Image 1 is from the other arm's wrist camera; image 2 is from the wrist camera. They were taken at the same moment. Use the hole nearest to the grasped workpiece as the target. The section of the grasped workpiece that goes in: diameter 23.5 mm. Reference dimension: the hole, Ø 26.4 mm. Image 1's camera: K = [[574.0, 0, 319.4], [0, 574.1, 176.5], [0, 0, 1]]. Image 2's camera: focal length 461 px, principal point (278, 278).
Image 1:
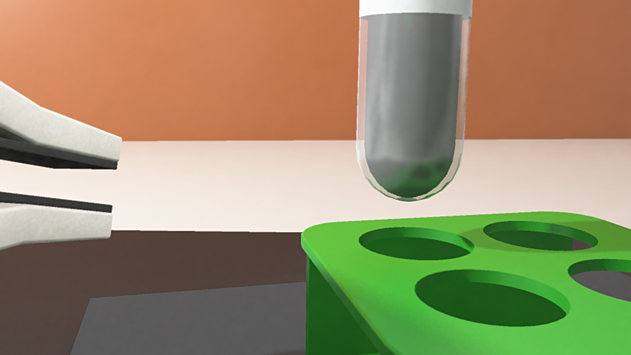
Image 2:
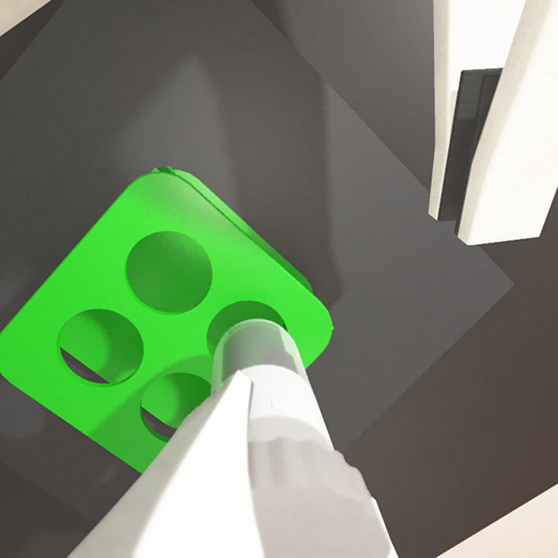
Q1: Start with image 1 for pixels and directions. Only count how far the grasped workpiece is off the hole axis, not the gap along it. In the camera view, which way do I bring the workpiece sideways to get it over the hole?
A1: To the right

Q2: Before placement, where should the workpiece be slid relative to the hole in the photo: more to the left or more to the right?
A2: It should be slid more to the right.

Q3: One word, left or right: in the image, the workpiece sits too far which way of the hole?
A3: left

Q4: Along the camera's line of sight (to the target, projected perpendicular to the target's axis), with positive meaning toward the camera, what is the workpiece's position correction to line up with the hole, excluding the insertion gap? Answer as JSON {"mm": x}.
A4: {"mm": -1}

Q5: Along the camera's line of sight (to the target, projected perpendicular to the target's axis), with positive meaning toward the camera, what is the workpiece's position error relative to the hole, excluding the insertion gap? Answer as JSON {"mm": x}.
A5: {"mm": 1}
